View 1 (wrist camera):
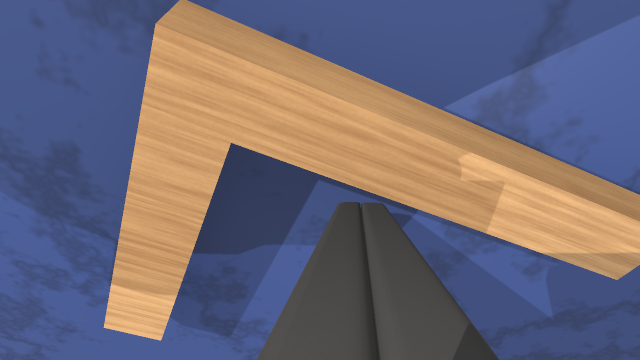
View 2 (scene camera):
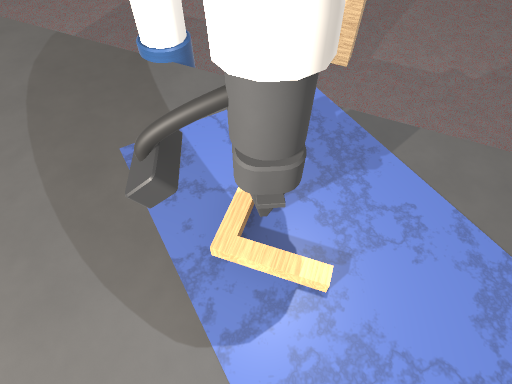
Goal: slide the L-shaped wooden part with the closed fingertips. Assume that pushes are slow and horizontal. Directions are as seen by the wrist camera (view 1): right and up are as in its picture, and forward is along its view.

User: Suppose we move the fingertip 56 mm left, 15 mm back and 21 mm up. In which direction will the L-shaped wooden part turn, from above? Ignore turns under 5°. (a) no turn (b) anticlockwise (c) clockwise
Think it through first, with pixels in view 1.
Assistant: The push goes from (360, 210) to (142, 131).
In view 1, it goes mostly left.
The center of mass is at (310, 193).
The push's line passes through the center of mass.
Pushing left, through the center of mass, slides it with almost no turn.
Answer: a

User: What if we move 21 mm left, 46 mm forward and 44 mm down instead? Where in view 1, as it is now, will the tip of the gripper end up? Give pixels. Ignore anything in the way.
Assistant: (297, 310)
